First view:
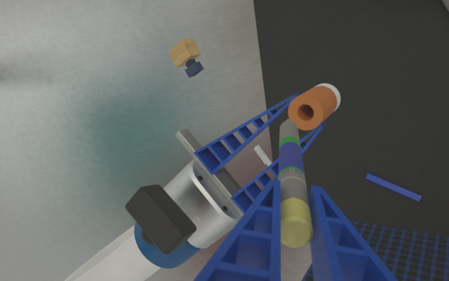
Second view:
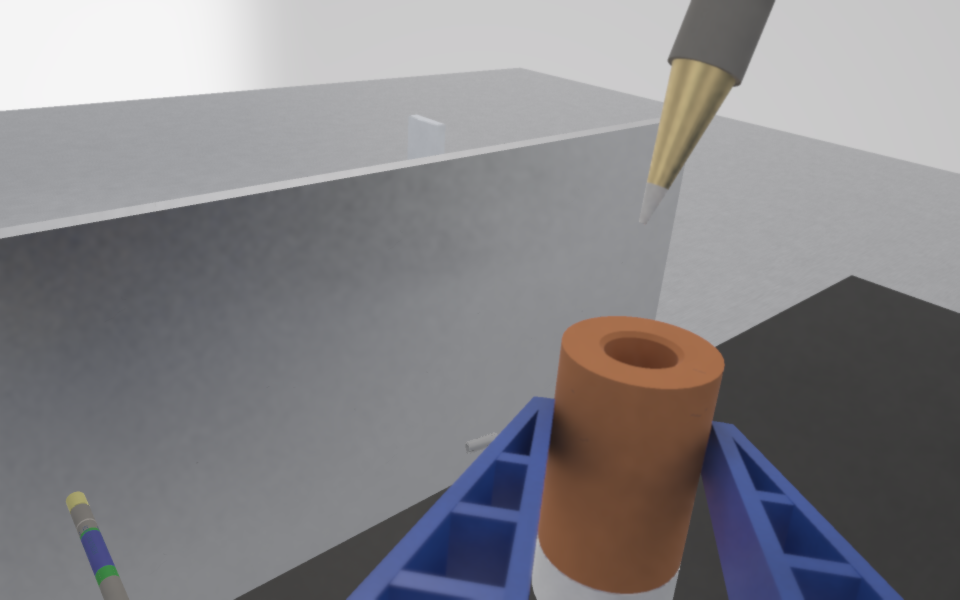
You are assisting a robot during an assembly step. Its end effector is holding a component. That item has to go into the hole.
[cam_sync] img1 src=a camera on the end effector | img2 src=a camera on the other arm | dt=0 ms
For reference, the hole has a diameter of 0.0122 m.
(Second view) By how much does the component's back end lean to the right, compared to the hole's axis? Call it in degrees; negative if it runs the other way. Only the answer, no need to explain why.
12.6
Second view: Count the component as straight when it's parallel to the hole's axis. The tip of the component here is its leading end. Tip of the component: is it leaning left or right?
Left.
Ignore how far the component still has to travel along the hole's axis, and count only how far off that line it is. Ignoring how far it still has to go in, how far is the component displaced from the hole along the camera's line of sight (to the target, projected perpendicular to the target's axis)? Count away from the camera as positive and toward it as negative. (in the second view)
-3 mm
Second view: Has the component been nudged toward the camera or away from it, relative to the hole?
Toward it
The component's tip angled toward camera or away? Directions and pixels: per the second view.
toward
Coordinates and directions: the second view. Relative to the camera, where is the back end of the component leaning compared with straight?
Away from the camera
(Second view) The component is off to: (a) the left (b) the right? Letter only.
a
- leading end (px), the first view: [288, 119]
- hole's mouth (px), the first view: [305, 113]
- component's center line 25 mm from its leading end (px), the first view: [288, 129]
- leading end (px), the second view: [642, 223]
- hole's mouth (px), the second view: [641, 348]
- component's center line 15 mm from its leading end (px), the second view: [681, 127]
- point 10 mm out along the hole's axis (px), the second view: [651, 292]
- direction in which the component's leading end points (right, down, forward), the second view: [-0.35, 0.93, 0.13]
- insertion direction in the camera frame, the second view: [-0.07, 0.92, 0.39]
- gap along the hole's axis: 22 mm
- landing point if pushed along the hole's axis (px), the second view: [621, 354]
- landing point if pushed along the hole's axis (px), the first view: [299, 112]
